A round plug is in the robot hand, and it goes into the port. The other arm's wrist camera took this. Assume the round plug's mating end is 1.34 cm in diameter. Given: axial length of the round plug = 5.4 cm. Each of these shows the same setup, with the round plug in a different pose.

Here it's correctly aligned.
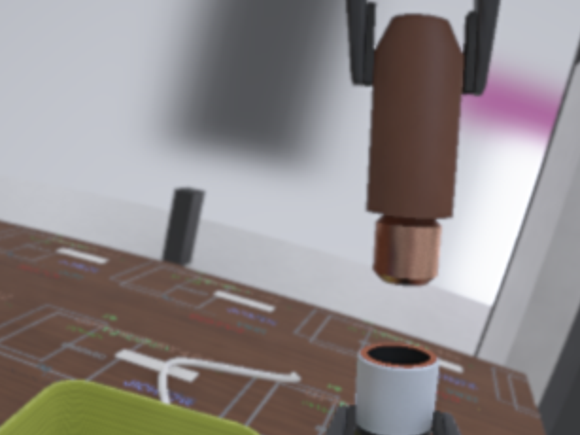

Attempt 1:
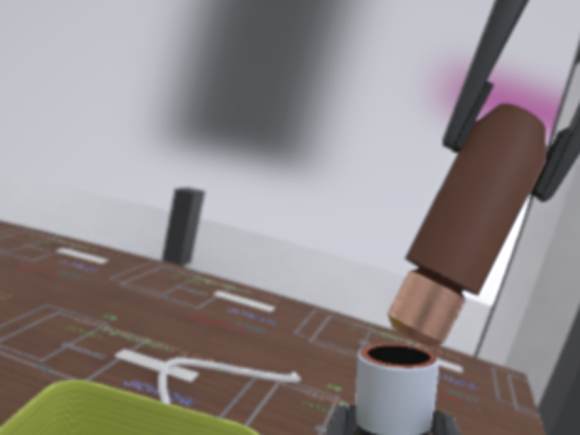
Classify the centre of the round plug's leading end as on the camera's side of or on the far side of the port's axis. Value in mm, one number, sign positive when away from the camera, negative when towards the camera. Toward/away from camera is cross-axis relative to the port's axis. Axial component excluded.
-0.7

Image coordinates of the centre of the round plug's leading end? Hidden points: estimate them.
(411, 336)

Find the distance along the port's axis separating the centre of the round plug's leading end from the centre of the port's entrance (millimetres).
4.4
